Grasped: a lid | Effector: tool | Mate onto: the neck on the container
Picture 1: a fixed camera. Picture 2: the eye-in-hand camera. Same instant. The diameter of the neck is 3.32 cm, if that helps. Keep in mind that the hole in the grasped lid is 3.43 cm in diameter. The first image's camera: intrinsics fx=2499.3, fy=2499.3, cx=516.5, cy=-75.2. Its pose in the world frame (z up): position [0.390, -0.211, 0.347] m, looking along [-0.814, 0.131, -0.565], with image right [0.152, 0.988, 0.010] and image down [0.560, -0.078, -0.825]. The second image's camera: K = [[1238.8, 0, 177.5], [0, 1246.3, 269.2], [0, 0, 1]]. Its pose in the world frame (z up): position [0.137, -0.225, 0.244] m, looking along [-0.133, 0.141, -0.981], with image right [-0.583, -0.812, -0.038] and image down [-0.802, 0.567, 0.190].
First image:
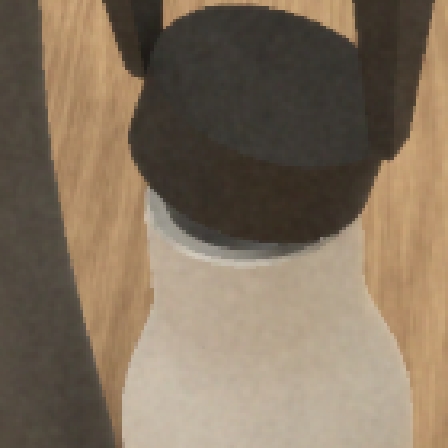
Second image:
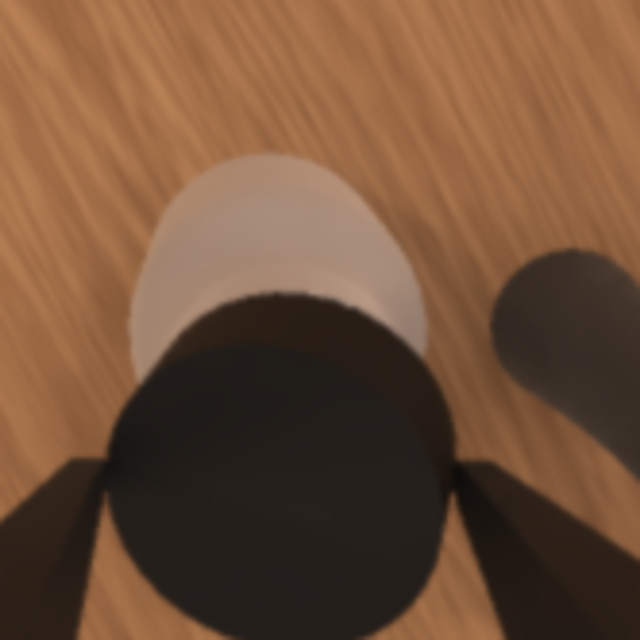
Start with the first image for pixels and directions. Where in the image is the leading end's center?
(250, 159)

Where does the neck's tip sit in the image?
(253, 190)

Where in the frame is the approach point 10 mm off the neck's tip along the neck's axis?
(249, 140)

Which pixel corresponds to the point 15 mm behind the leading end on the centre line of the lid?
(276, 84)

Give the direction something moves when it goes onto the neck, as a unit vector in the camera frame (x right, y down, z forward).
[-0.01, 0.82, 0.57]

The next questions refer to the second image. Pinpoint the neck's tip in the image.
(291, 422)

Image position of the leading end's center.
(296, 439)

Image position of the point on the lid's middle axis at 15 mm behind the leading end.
(267, 503)

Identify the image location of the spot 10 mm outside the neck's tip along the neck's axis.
(295, 449)

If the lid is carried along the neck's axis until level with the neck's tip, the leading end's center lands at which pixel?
(294, 424)

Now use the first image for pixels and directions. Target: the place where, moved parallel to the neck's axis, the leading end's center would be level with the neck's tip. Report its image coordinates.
(252, 189)

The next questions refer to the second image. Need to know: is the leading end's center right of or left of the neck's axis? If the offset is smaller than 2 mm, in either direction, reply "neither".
neither
